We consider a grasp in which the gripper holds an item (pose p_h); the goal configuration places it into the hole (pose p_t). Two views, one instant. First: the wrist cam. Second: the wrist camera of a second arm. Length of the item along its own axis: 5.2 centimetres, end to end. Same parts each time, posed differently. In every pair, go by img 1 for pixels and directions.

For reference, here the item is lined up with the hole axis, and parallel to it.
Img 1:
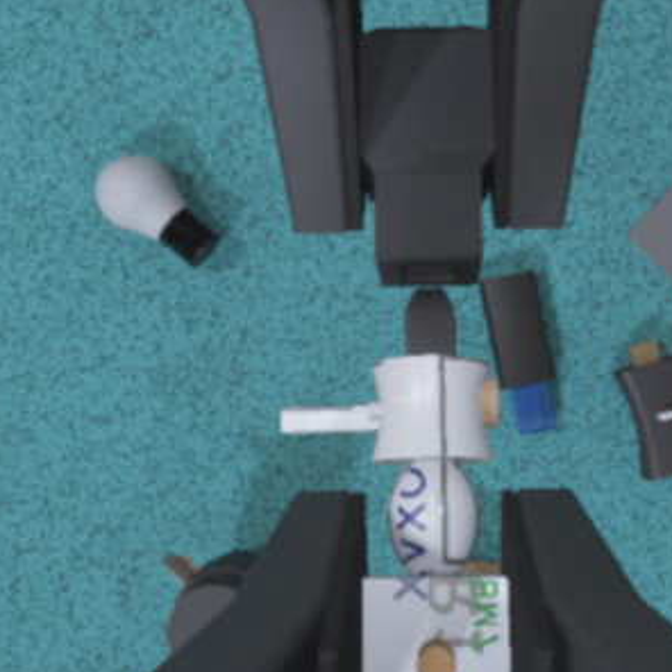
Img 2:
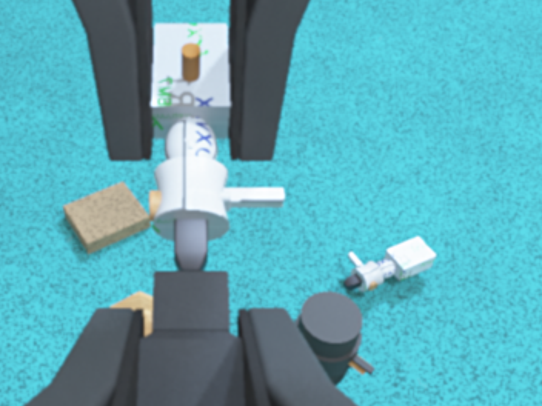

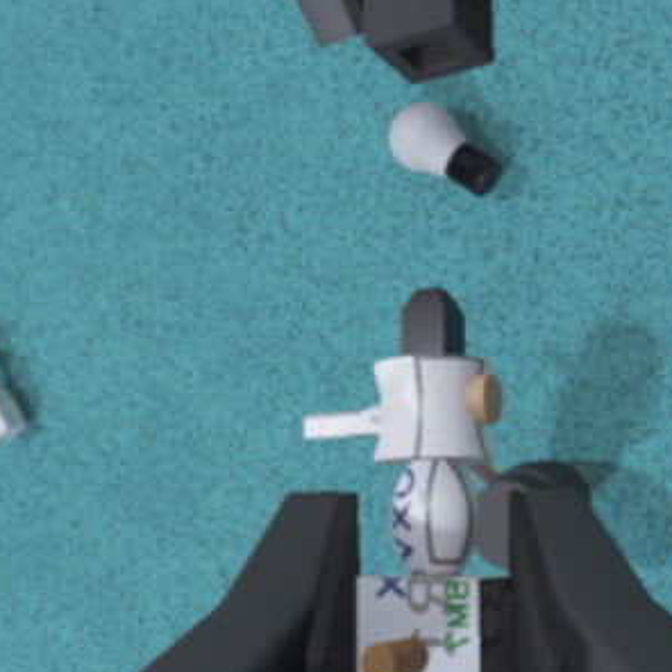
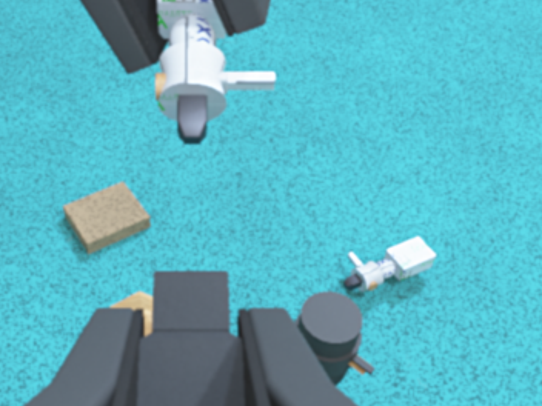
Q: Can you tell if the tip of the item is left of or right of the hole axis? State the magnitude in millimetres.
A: 0 mm
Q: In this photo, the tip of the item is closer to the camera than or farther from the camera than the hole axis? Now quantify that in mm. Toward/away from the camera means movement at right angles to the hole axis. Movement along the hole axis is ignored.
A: 0 mm
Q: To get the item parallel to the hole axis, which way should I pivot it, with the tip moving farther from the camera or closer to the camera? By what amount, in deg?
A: 0°
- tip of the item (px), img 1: [432, 290]
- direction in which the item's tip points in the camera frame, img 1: [0.00, -0.97, 0.23]
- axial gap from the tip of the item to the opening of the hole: 29 mm

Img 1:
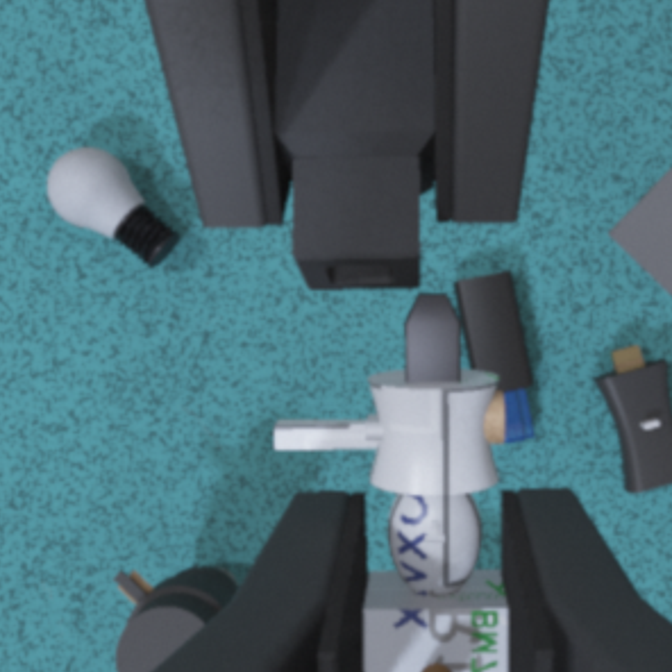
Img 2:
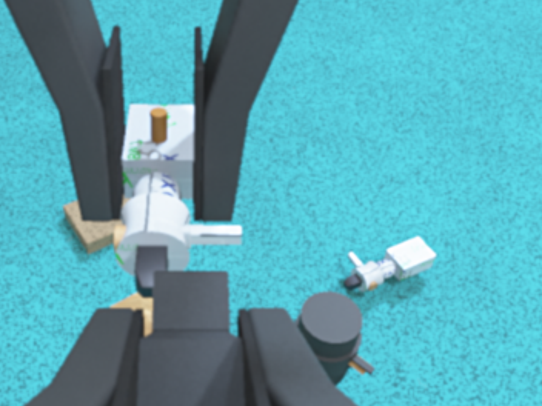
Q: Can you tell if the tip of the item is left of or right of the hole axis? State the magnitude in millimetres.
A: right, 7 mm
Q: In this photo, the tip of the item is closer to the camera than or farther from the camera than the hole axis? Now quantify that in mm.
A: farther, 5 mm
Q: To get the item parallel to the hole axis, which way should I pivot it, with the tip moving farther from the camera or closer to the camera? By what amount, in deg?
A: farther, 19°
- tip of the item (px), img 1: [432, 293]
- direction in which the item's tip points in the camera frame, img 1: [-0.01, -0.99, -0.11]
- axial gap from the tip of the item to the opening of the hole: 1 mm

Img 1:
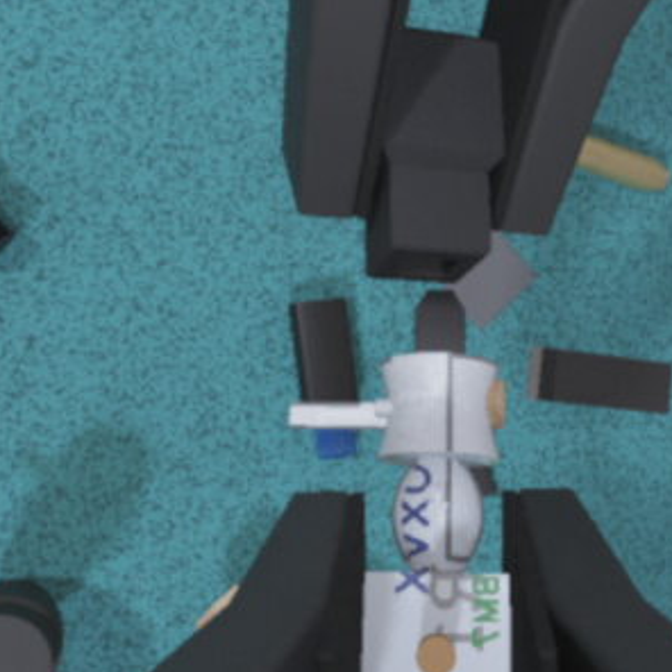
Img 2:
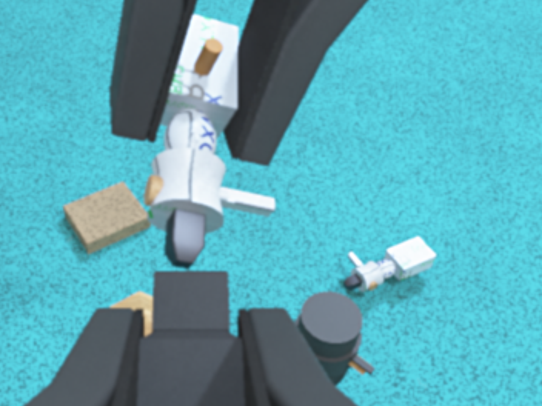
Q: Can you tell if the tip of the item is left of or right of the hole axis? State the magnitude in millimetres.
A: right, 1 mm
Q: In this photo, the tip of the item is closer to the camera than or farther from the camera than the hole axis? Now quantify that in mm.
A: 0 mm
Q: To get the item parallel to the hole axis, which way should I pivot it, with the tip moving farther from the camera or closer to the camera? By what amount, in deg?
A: closer, 1°
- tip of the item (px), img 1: [440, 293]
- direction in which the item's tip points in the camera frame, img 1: [0.02, -0.96, 0.28]
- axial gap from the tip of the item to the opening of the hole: 3 mm
